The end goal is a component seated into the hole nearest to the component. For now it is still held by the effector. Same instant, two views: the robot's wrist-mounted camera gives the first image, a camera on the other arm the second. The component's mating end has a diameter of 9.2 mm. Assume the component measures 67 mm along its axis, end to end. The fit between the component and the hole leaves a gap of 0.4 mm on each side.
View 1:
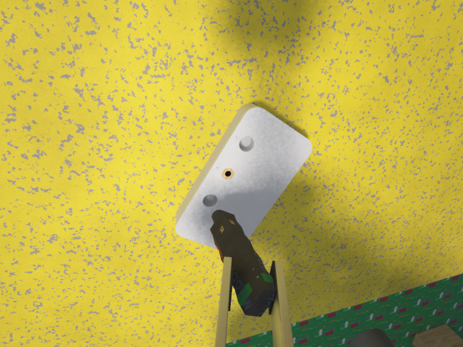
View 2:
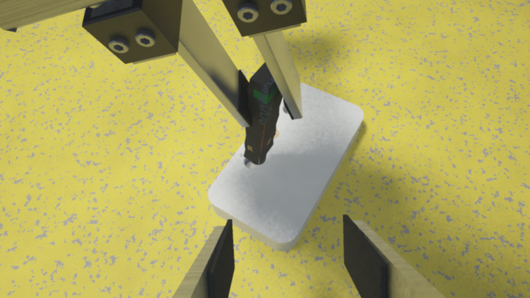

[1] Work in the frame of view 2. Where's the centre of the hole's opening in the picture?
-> (252, 161)
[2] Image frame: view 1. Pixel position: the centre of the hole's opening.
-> (210, 201)
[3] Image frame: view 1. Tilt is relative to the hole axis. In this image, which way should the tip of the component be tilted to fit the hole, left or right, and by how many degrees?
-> Right, 6.6 degrees
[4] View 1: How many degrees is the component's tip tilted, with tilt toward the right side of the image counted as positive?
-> -6.6°
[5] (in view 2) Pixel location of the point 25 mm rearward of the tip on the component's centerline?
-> (261, 132)
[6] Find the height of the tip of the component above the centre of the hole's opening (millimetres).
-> 11
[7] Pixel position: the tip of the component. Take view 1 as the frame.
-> (218, 215)
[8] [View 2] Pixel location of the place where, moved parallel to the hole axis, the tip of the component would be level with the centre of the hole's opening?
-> (258, 167)
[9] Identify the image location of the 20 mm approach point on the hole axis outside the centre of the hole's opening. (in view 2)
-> (250, 142)
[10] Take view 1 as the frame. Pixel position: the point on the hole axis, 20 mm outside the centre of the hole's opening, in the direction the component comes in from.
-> (214, 217)
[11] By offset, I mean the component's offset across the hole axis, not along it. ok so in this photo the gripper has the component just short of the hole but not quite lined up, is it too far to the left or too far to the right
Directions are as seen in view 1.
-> too far to the right
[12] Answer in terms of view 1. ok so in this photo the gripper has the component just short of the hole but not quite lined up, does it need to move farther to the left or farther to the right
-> farther to the left
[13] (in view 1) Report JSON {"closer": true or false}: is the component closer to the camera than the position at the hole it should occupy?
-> {"closer": false}
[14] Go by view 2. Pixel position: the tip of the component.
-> (257, 158)
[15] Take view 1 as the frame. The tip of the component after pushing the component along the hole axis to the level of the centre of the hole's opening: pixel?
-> (215, 206)
